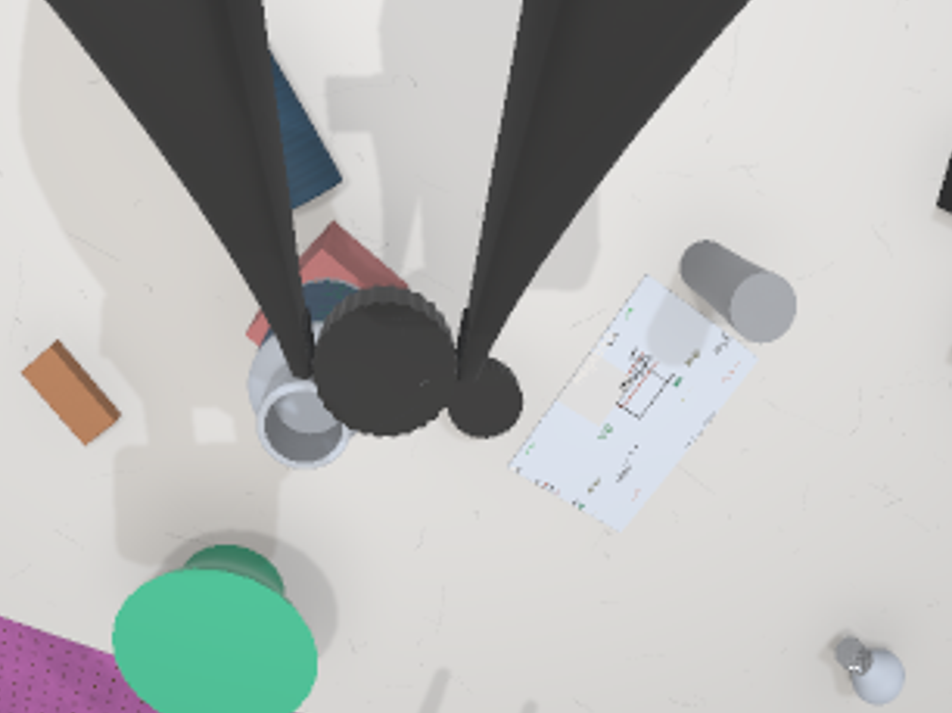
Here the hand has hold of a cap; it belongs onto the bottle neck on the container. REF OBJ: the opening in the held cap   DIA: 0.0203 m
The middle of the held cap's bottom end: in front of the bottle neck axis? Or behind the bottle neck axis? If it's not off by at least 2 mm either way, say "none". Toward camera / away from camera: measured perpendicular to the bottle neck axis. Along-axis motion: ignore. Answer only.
In front

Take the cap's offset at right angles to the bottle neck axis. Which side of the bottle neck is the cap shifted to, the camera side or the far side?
The camera side, 20.1 mm.

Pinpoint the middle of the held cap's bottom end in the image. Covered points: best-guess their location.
[385, 349]

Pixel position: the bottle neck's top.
[303, 427]

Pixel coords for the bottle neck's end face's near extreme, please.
[309, 382]

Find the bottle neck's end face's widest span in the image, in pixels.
96 px

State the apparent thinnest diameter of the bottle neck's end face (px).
87 px

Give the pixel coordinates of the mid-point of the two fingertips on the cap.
[385, 371]

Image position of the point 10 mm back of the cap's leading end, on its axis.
[385, 367]

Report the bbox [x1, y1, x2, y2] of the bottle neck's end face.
[255, 382, 351, 469]

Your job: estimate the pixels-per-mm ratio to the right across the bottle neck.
4.9

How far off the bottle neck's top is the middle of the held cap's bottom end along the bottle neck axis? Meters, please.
0.0037 m

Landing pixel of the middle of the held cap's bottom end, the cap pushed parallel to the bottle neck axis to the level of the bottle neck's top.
[385, 343]

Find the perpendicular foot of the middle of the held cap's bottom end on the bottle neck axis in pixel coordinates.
[301, 434]

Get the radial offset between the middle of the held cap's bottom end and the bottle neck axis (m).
0.0243 m
